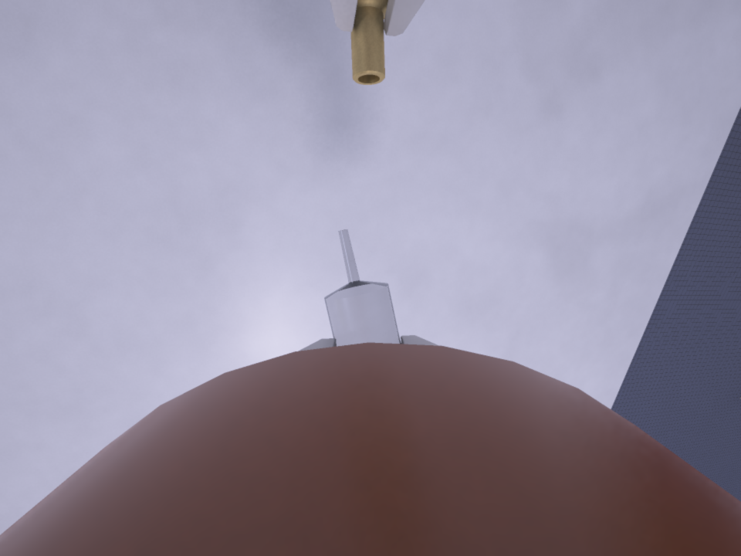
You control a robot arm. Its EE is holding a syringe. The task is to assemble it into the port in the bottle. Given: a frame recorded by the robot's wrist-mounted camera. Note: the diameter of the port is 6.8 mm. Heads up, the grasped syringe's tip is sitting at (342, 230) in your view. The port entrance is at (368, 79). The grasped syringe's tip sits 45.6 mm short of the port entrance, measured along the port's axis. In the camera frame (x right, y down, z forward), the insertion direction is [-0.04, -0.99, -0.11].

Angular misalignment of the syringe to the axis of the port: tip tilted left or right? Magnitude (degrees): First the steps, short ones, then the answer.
Tip at (342, 230)
30 mm back along its center line: (362, 320)
If it were straight, that would be at (346, 322)
The difference has a component of 16.0 px right
At about 3.05 px/mm, that's 16.0 / 3.05 = 5.2 mm
Its back end leans asin(5.2 / 30) = 10° that way, so its tip points left
Answer: left, 10 deg
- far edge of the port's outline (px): (368, 83)
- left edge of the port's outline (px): (357, 79)
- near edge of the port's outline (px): (369, 74)
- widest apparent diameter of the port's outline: 22 px
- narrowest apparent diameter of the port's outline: 9 px
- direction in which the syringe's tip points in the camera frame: [-0.21, -0.97, -0.11]
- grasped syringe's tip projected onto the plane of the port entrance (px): (336, 80)
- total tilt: 10 deg
